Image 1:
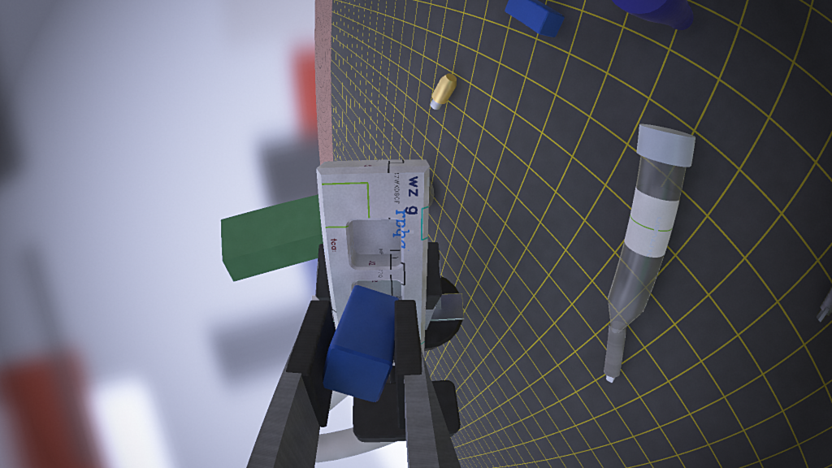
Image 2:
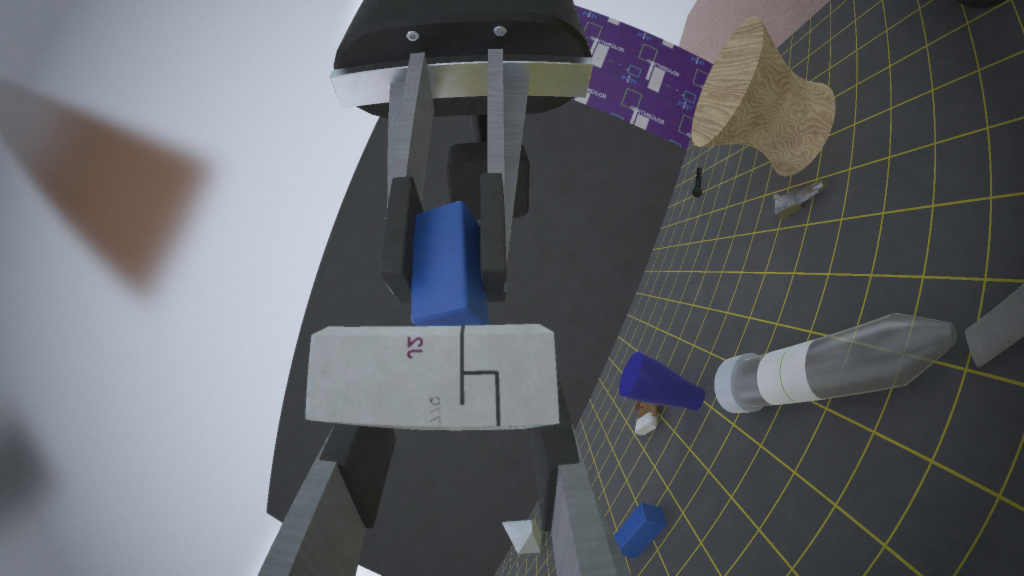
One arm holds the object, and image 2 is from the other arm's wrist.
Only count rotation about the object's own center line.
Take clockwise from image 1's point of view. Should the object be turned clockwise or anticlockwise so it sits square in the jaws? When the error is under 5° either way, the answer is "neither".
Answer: anticlockwise
